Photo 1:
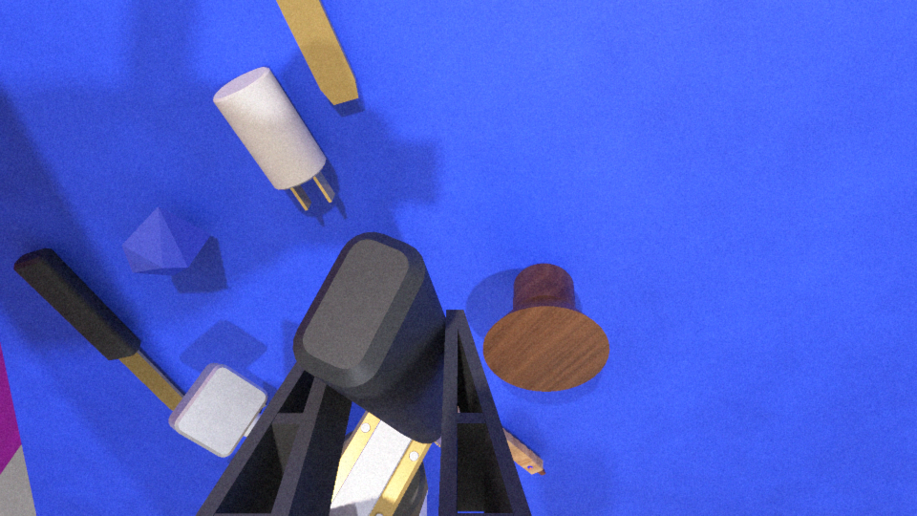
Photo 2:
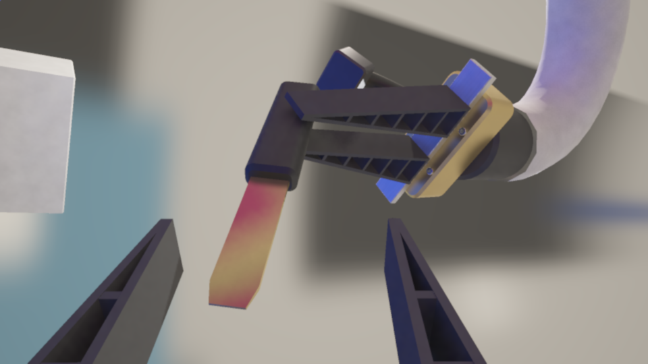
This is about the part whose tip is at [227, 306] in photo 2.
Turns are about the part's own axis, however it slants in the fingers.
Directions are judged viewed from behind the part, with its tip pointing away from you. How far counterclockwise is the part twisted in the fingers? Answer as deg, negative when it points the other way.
-25.0
